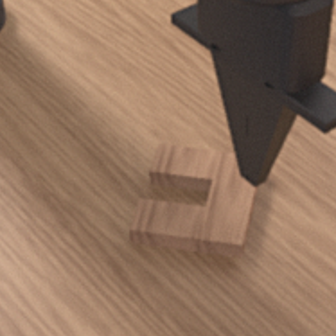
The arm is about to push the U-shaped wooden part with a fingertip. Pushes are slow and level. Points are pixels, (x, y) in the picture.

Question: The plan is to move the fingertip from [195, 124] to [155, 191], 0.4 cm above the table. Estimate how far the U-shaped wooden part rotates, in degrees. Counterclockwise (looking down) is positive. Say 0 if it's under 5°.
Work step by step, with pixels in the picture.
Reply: In the picture, it goes mostly down.
The center of mass is at [203, 198].
The push's line passes left of the center of mass.
Pushing down, left of the center of mass, turns it counterclockwise.
Answer: 35
